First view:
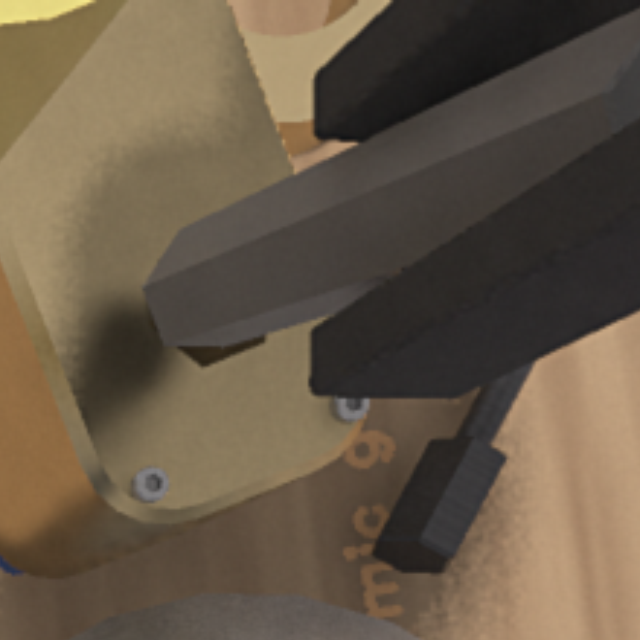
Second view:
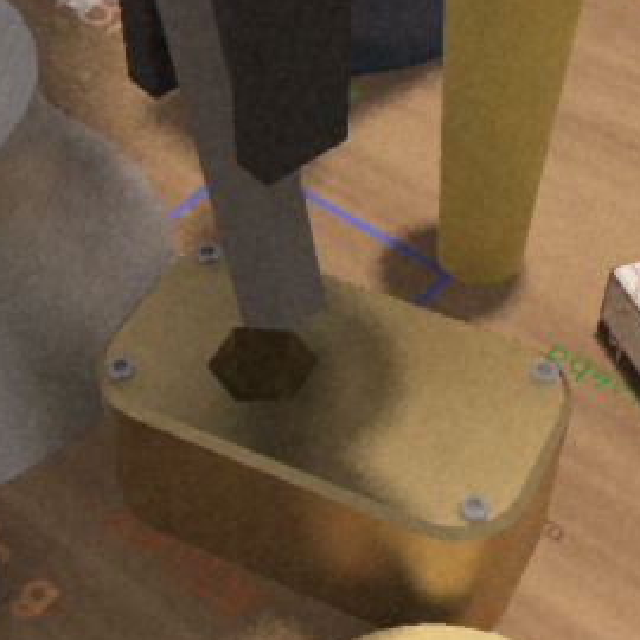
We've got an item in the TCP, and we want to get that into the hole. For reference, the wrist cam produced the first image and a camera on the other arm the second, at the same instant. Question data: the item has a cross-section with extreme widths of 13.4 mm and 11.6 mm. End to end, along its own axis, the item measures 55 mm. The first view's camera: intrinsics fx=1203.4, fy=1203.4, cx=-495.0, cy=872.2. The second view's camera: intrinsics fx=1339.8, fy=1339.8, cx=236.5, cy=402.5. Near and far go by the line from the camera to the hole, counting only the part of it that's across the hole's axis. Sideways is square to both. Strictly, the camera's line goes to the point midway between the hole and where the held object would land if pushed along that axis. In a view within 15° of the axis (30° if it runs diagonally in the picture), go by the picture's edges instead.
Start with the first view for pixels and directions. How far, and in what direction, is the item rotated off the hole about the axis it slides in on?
22.4 degrees clockwise
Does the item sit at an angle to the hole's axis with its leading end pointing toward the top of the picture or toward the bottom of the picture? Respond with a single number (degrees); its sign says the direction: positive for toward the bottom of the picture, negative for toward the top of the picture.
-11.2
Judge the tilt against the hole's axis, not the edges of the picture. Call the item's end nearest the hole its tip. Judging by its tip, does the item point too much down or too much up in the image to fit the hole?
up
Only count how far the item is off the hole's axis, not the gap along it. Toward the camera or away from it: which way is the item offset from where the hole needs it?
Toward
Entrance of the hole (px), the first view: x=212, y=300
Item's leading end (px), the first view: x=200, y=289
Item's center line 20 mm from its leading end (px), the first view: x=329, y=239
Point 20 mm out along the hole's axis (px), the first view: x=335, y=205
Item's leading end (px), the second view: x=281, y=303
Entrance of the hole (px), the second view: x=262, y=362
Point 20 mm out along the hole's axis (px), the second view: x=257, y=260
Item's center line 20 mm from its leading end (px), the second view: x=252, y=180
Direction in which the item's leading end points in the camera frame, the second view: [0.21, 0.73, 0.65]
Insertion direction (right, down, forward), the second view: [0.05, 0.62, 0.78]
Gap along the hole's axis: 7 mm
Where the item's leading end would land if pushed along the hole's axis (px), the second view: x=283, y=335
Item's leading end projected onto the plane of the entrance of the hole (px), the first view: x=165, y=316
